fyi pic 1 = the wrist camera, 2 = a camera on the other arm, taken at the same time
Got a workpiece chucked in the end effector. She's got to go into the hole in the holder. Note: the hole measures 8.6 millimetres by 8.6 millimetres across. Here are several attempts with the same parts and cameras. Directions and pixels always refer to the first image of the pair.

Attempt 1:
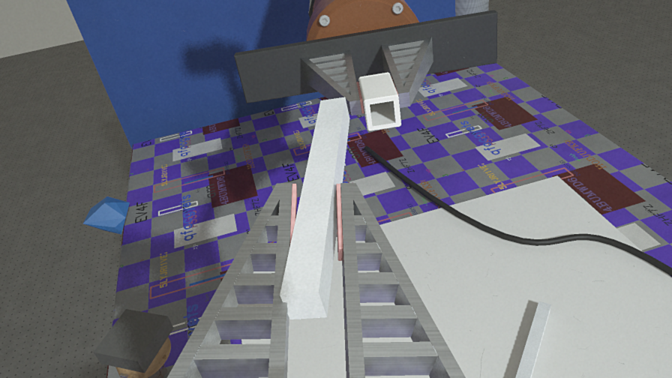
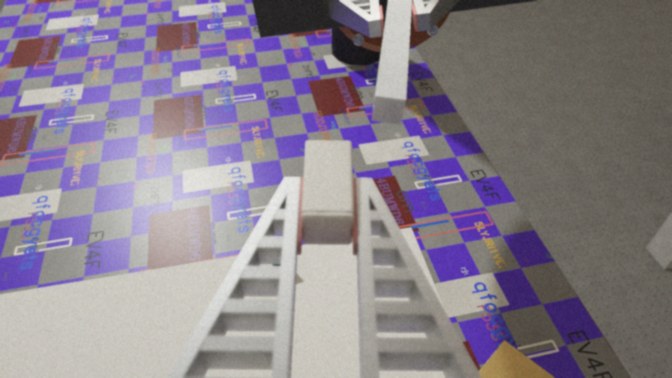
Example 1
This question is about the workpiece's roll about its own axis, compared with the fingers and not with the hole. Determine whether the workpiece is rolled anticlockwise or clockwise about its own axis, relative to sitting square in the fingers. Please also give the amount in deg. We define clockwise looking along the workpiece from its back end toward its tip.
Anticlockwise, 13 degrees
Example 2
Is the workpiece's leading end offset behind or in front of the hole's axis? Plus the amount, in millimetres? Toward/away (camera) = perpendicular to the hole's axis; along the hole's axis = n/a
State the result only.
In front, 9.0 mm
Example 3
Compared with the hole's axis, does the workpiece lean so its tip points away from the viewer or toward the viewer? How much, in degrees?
Toward, 7 degrees
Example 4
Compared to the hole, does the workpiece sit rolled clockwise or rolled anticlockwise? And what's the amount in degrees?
Anticlockwise, 3 degrees
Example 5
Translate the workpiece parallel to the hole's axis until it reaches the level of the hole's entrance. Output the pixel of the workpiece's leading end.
[334, 99]

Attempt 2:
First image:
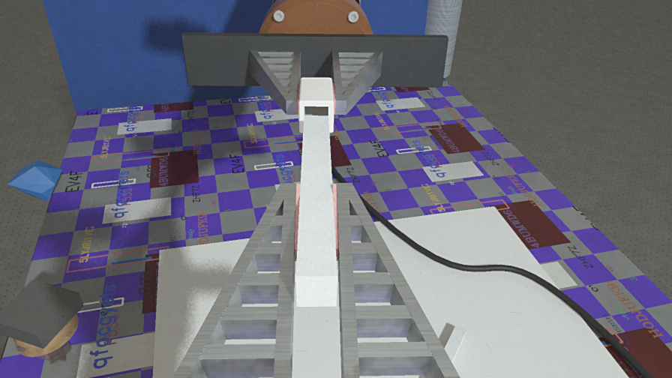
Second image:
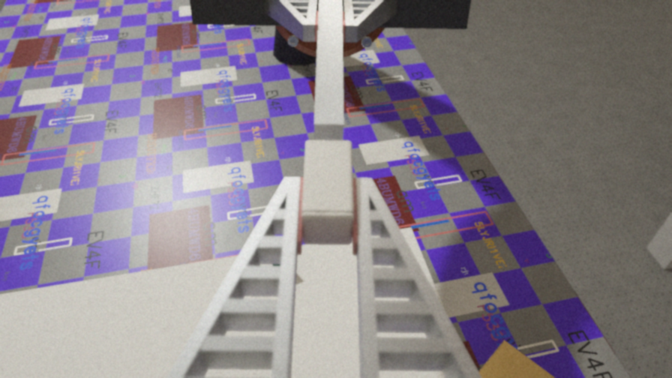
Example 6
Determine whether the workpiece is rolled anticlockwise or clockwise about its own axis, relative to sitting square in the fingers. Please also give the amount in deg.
0 degrees
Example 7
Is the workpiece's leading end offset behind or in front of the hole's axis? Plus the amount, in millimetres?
0.0 mm
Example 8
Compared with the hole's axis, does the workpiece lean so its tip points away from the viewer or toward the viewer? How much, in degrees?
0 degrees
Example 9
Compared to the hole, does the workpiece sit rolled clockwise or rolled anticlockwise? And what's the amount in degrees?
0 degrees
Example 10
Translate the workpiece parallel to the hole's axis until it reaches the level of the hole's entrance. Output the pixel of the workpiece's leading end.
[316, 117]
